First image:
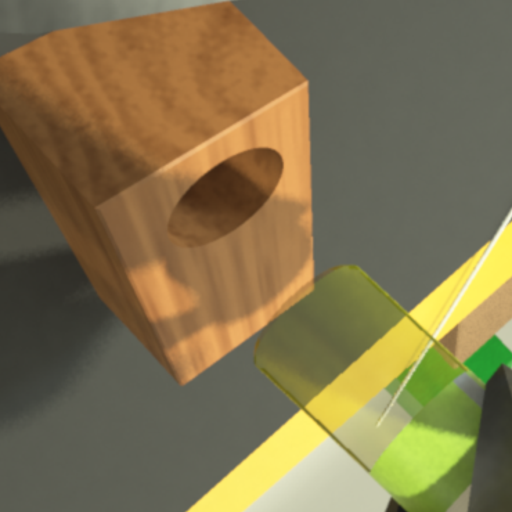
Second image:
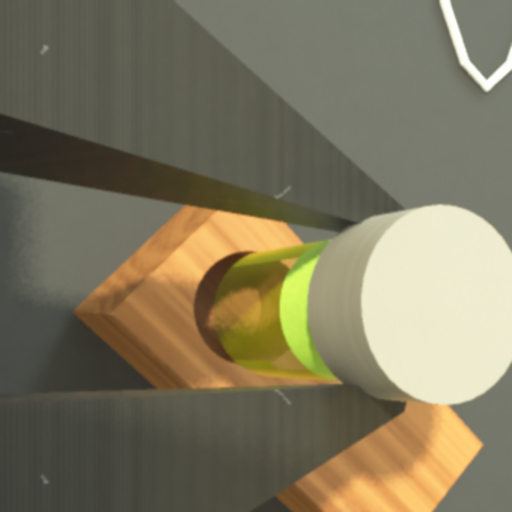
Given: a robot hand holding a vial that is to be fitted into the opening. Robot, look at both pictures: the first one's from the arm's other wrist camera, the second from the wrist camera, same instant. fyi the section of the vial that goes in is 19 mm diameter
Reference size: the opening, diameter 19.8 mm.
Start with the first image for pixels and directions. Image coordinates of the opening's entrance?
[227, 198]

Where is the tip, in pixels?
[303, 311]

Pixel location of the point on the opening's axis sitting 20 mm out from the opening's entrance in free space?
[320, 296]

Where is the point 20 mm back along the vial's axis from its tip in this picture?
[409, 411]

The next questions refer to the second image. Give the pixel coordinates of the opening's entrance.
[251, 308]

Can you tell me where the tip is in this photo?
[272, 313]

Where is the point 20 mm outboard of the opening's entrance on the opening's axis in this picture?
[301, 310]

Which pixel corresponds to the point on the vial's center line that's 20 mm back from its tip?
[338, 310]

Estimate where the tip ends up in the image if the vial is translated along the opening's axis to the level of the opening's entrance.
[220, 311]

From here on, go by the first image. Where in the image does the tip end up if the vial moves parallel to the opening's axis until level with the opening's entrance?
[200, 202]

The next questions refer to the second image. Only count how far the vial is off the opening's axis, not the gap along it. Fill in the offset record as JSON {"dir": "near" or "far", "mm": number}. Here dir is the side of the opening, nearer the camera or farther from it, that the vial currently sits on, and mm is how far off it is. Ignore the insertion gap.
{"dir": "near", "mm": 5.4}

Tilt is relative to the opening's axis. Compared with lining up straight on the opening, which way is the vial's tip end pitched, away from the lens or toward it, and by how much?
Toward the lens, 2°

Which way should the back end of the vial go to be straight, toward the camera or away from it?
Toward the camera, by 2°.

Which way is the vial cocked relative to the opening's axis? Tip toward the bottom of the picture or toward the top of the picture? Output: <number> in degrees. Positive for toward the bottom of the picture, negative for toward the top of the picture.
+2

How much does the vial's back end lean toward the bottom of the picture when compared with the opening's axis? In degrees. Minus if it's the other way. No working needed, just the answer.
-2

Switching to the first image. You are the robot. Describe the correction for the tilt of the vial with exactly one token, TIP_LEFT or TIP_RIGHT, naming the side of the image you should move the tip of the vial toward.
TIP_RIGHT

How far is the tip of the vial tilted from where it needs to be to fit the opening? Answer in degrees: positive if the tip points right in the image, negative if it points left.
-3°
